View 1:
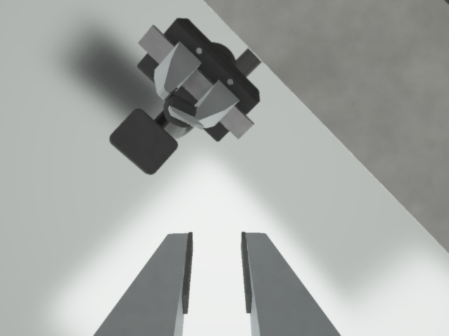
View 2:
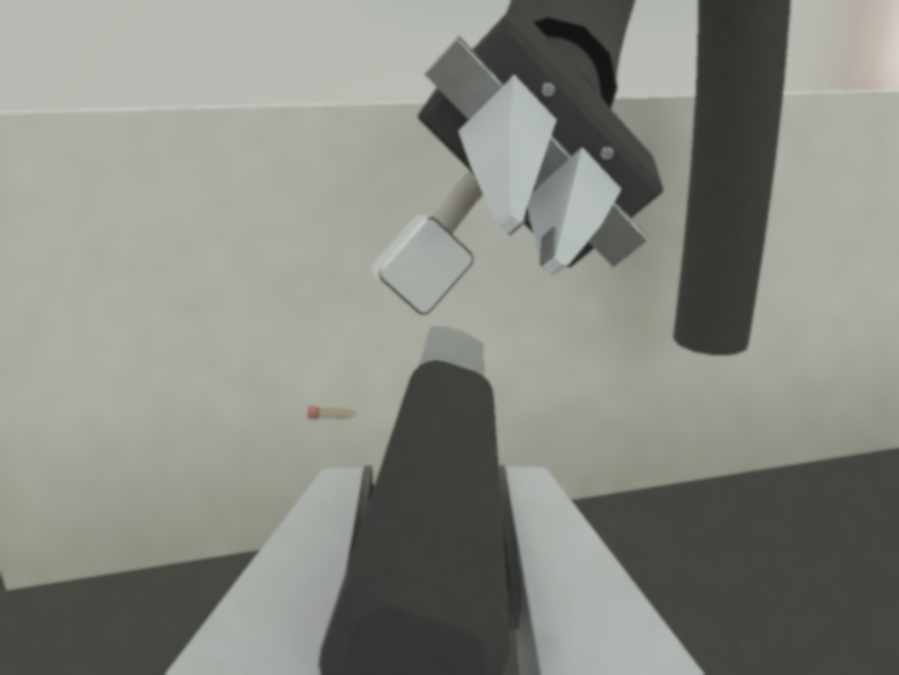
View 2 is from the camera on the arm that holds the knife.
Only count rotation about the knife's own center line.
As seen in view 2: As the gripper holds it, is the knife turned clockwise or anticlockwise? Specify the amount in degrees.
18° clockwise
